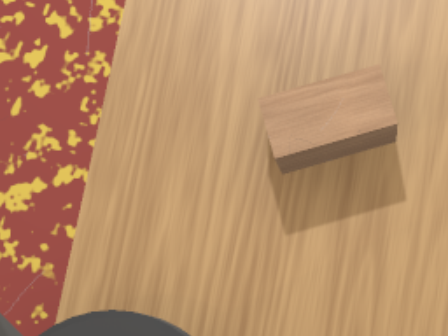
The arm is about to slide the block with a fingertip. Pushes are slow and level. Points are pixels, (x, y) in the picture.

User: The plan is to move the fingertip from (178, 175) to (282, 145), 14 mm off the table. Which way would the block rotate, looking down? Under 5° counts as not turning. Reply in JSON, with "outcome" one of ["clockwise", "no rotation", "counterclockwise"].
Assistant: {"outcome": "no rotation"}
